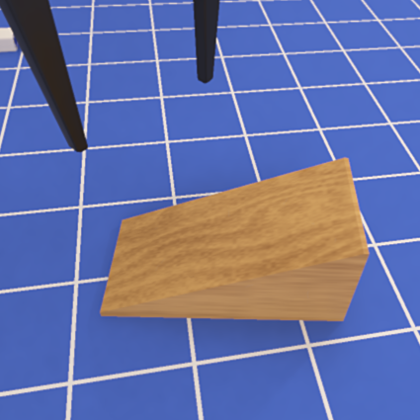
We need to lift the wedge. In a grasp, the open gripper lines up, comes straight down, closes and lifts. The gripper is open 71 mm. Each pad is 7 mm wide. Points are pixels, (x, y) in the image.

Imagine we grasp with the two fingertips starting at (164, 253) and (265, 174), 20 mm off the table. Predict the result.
It slips out of the fingers as they lift.
